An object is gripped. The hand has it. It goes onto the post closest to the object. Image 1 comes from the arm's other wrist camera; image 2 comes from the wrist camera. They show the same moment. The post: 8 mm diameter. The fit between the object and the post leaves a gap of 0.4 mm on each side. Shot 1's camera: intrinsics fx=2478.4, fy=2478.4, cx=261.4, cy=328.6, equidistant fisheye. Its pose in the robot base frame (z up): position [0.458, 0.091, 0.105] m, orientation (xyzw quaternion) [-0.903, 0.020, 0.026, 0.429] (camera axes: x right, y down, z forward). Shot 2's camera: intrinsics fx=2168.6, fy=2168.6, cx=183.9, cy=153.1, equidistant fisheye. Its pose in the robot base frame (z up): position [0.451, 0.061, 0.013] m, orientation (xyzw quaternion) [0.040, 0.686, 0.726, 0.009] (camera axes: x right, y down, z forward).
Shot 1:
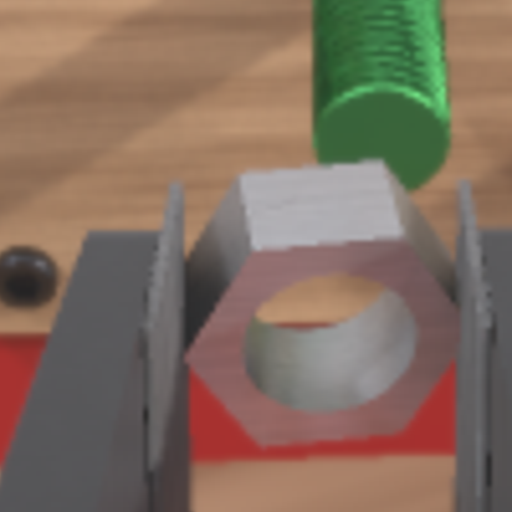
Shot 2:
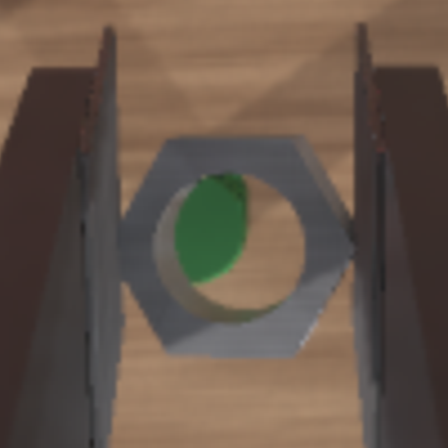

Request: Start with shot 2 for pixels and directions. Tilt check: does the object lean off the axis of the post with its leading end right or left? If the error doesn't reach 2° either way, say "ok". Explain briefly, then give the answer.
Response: Leading end at (245, 237)
10 mm back along its center line: (220, 254)
If it were straight, that would be at (244, 254)
The difference has a component of 23.8 px left
At about 17.57 px/mm, that's 23.8 / 17.57 = 1.4 mm
Its rear end leans asin(1.4 / 10) = 8° that way, so its leading end points right
=> Right

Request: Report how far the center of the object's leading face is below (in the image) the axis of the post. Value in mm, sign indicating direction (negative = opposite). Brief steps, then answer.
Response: Leading end at (245, 237), post at (188, 228)
Gap along the axis ≈ 10.3 mm
Pushed straight on, it lands at (246, 223)
Its miss has a component of 5.6 px toward the top of the picture
Scale that way ≈ 15.04 px/mm
Offset = 5.6 / 15.04 = 0.4 mm
=> -0.4

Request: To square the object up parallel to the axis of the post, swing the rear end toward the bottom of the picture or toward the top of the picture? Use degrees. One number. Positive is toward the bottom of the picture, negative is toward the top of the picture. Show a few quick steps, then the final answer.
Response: Leading end at (245, 237)
10 mm back along its center line: (220, 254)
If it were straight, that would be at (244, 254)
The difference has a component of 0.5 px toward the bottom of the picture
At about 17.48 px/mm, that's 0.5 / 17.48 = 0.0 mm
Its rear end leans asin(0.0 / 10) = 0° that way
=> 0
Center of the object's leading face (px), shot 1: (312, 263)
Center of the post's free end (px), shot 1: (382, 144)
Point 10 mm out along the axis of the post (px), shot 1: (385, 253)
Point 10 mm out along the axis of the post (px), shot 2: (183, 243)
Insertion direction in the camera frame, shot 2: [0.03, -0.06, 1.00]
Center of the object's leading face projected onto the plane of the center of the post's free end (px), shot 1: (313, 149)
